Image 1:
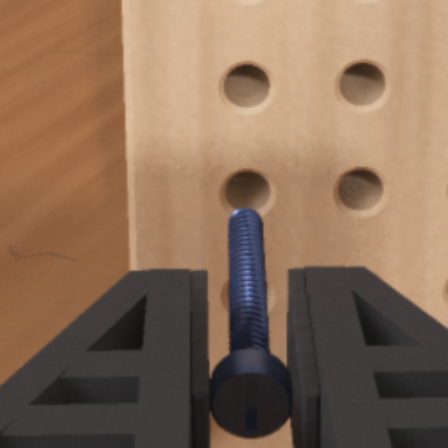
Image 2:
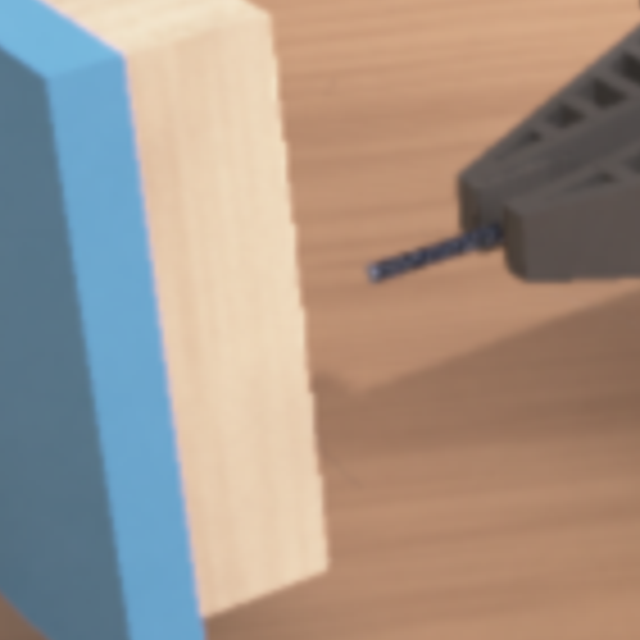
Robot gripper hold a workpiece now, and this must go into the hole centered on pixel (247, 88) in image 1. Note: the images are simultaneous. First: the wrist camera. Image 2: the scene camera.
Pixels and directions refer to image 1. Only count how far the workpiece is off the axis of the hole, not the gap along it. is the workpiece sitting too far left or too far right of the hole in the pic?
too far left
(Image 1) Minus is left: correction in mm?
1.1 mm
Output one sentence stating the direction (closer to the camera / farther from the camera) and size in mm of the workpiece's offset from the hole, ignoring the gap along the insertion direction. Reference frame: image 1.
The workpiece is 5.6 mm farther from the camera.
